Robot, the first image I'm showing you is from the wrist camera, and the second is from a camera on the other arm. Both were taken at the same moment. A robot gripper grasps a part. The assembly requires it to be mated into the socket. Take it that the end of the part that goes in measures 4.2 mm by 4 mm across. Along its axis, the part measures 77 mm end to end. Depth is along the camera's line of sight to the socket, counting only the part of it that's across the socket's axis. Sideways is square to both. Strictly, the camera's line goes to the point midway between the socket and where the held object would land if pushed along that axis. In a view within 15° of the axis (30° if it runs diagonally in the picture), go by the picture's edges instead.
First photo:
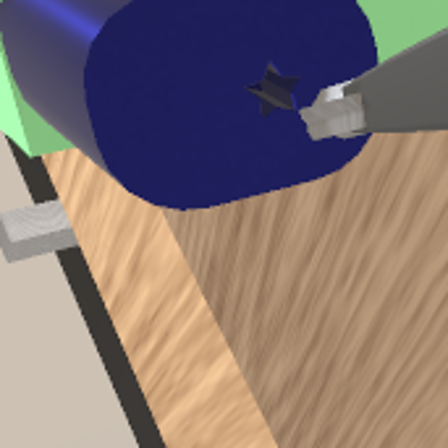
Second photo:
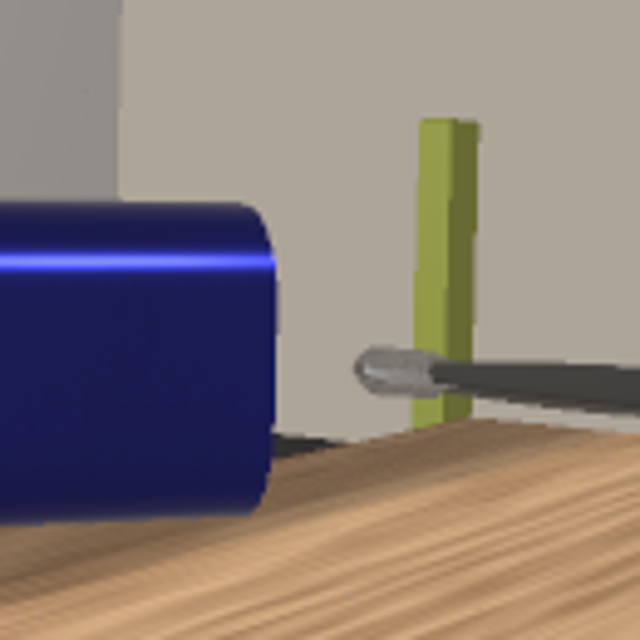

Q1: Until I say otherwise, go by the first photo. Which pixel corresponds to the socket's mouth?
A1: (275, 91)
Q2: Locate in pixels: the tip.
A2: (312, 120)
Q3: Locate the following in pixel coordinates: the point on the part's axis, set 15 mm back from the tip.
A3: (407, 95)
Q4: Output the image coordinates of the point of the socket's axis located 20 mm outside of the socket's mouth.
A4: (382, 152)
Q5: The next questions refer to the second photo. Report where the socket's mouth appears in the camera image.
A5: (236, 390)
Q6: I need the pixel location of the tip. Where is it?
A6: (358, 368)
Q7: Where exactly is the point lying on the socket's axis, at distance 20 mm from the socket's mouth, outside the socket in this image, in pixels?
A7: (455, 385)
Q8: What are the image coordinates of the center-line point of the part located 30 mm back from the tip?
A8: (585, 387)
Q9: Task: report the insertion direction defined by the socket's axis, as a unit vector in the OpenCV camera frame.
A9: [-0.92, -0.02, -0.38]
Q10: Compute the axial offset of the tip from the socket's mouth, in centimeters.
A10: 1.1 cm
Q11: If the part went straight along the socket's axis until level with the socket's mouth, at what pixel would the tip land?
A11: (234, 370)
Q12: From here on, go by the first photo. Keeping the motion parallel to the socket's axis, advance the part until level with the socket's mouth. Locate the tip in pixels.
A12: (256, 88)
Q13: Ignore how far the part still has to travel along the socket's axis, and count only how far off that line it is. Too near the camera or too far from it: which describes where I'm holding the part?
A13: Too near the camera.
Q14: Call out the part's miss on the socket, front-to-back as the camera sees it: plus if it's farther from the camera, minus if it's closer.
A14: -2 mm
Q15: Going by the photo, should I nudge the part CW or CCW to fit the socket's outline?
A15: Nudge it 11° CCW.
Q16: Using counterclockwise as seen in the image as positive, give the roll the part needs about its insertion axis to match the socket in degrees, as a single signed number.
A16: 11
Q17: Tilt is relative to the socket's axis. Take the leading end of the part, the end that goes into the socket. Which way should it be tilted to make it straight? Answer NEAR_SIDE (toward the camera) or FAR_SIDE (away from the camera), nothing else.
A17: NEAR_SIDE
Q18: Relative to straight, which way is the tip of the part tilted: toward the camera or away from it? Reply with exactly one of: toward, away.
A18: away
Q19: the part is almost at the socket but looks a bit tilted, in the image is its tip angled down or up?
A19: its tip is angled down.
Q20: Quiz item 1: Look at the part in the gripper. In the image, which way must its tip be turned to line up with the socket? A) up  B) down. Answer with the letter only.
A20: A
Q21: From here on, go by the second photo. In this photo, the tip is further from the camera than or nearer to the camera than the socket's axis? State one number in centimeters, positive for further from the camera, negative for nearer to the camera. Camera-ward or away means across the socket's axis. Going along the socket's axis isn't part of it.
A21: 0.0
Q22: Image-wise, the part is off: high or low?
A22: High
